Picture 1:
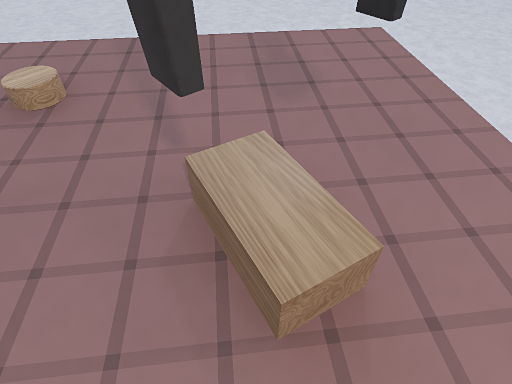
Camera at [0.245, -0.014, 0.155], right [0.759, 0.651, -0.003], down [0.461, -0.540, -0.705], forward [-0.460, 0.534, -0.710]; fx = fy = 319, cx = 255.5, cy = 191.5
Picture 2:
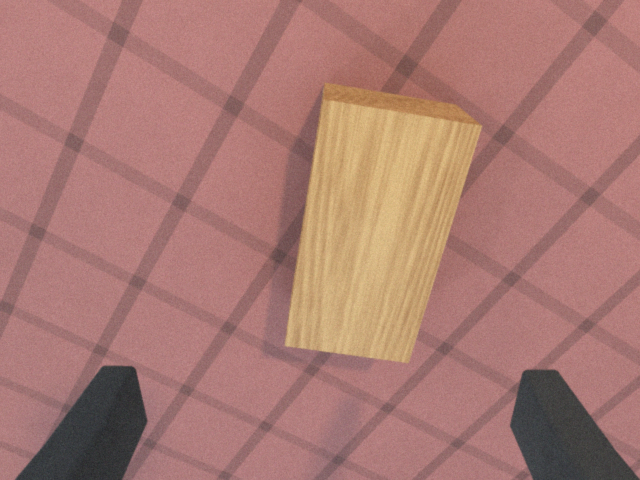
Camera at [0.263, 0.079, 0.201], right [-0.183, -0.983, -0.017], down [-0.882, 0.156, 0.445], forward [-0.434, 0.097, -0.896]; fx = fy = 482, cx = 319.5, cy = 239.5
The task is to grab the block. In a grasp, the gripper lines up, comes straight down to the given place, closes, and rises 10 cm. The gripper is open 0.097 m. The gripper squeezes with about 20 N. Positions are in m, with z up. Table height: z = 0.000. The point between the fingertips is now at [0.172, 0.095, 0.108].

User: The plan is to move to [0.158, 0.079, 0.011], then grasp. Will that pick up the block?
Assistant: Yes.

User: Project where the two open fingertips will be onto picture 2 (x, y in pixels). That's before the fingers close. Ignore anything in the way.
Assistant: [262, 257] and [479, 258]

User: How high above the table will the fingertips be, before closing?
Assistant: 0.011 m

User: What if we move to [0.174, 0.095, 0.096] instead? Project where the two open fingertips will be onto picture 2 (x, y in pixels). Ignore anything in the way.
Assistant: [153, 360] and [501, 363]

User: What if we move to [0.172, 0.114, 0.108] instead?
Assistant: [75, 405] and [442, 408]
